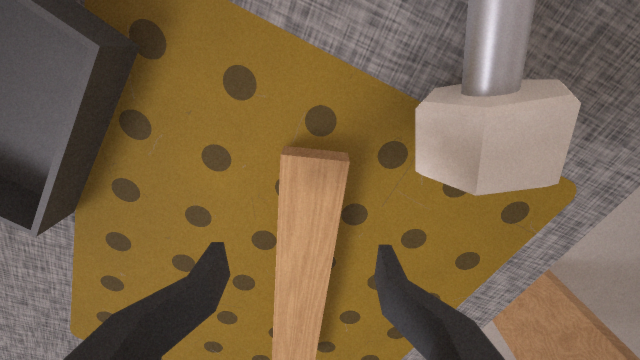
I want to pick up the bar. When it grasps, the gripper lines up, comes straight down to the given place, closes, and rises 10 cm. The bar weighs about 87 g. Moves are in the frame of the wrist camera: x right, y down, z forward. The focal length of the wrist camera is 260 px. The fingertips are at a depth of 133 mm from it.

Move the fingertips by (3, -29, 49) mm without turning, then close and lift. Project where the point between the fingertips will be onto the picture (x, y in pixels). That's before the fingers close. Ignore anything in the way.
(310, 197)

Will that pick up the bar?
Yes
